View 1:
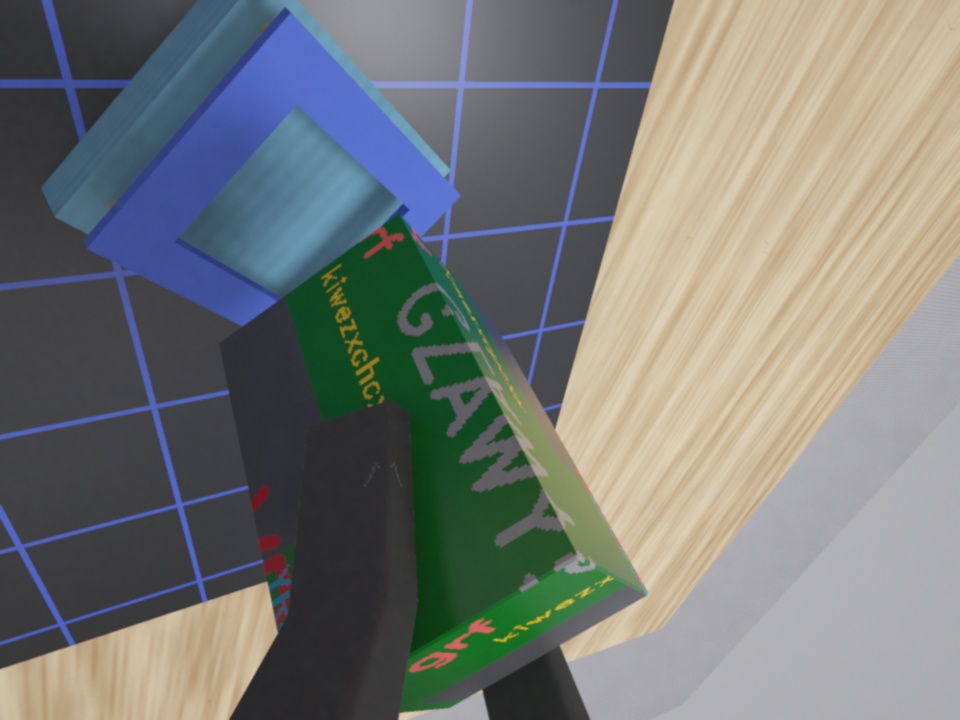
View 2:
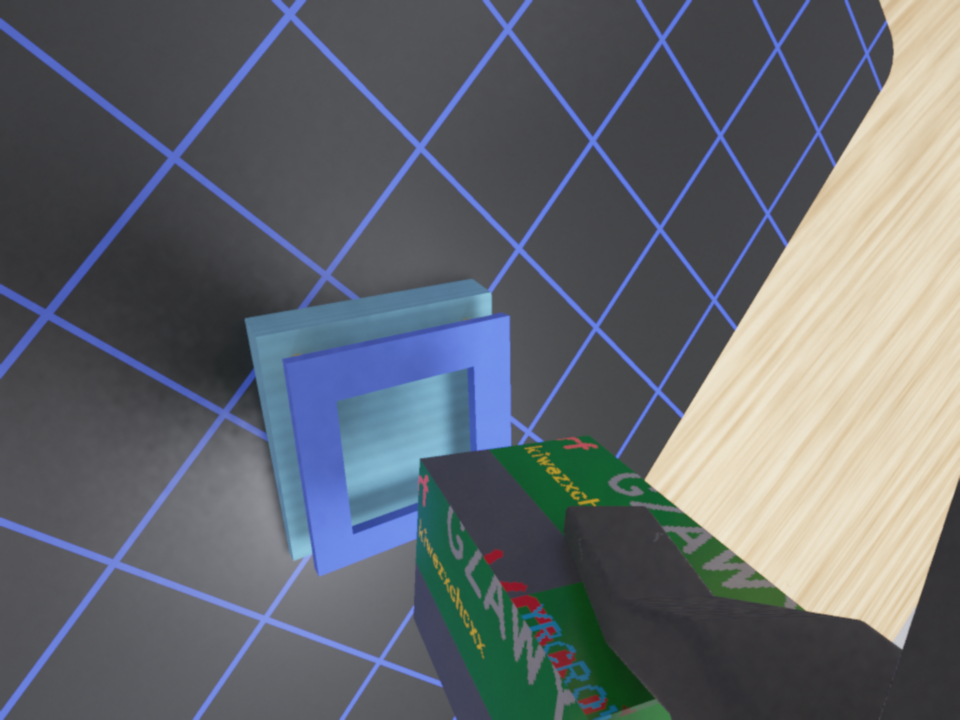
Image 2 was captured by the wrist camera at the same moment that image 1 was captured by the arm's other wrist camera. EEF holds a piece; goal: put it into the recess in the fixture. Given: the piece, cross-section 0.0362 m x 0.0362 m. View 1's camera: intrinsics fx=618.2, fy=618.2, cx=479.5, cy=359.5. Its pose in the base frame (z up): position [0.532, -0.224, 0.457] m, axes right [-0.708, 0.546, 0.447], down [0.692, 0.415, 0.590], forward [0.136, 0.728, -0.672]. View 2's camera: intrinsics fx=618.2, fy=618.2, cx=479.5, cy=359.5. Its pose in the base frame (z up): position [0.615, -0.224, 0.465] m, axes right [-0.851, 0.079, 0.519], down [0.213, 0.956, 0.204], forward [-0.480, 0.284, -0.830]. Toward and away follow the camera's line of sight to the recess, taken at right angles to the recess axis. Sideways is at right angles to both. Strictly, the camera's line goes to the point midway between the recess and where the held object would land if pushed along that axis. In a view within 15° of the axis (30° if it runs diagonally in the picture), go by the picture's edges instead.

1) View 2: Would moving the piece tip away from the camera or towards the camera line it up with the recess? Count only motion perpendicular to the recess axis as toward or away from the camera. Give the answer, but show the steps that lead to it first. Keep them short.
View 2: tip at (501, 525), recess at (414, 449)
View 1: tip at (370, 330), recess at (302, 224)
Let g be the gap along the axis, d the offset away from view 2's camera, and s the offset downward in view 2
s ≈ -0.8 mm
In view 2 it looks 23.5 mm out along the axis: 0.6 g + 0.8 d = 23.5
In view 1 it looks -0.2 mm across the axis (right is positive): 0.81 d - 0.58 s = -0.2
Solving: g = 40.3 mm, d = -0.8 mm
Answer: Away

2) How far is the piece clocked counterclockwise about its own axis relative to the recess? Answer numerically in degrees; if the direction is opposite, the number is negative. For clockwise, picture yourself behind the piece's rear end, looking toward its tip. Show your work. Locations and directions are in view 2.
Across its tip, its midline runs from (415, 541) to (577, 510)
Matched to the recess, that would run from (415, 549) to (578, 503)
So it's rolled about 6° clockwise
Answer: -6

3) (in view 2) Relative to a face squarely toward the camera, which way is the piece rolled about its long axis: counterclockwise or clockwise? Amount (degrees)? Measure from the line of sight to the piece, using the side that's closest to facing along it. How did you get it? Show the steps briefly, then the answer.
Across its tip, its midline runs from (415, 541) to (577, 510)
Square to the camera, that would run from (429, 581) to (570, 470)
So it's rolled about 35° clockwise
Answer: Clockwise, 35°

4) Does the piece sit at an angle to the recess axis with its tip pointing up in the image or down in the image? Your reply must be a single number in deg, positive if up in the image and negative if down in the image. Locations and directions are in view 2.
+7

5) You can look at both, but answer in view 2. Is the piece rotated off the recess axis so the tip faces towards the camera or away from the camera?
Away

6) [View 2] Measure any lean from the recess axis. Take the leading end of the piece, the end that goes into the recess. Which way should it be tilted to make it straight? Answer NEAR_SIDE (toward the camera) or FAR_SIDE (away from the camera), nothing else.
NEAR_SIDE

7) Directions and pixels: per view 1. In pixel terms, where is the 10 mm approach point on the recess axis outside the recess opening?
(317, 247)

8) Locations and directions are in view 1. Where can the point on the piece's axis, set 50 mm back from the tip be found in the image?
(474, 588)

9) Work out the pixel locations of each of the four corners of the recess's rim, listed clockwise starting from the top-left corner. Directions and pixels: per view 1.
(296, 104), (409, 209), (306, 317), (174, 242)

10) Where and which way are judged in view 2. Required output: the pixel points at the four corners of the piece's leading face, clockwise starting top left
(419, 457), (588, 434), (568, 580), (412, 616)

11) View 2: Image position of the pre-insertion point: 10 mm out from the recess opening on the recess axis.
(432, 466)

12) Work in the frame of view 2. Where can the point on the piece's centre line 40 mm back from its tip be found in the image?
(613, 676)

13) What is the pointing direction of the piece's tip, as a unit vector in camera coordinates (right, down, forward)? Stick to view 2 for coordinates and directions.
[-0.39, -0.33, 0.86]

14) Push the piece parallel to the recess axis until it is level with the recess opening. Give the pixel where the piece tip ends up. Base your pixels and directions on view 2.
(414, 445)

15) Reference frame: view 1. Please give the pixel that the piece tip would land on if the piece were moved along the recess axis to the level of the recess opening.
(299, 221)

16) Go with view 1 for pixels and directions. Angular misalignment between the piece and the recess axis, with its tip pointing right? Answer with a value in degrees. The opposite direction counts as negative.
+8

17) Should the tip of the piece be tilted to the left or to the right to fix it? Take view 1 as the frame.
The tip should be tilted to the left.
